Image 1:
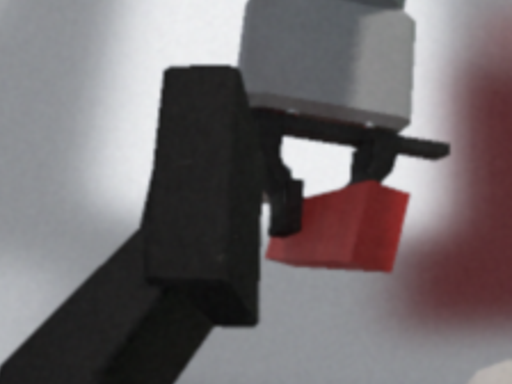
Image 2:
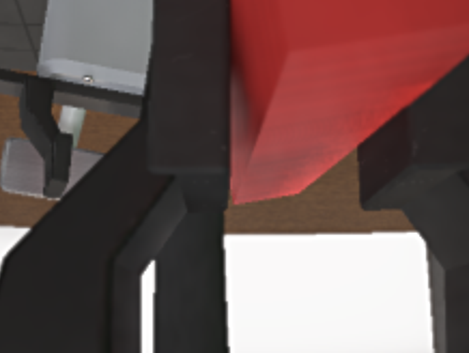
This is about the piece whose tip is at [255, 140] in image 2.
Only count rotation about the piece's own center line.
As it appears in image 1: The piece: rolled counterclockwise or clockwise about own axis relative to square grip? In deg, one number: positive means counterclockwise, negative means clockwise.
-9.5
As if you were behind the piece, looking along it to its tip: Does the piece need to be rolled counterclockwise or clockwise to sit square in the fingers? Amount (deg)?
9.5° clockwise
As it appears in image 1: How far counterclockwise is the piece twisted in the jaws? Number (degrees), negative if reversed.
-9.5
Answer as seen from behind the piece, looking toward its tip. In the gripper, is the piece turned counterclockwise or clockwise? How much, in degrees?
9.5° counterclockwise
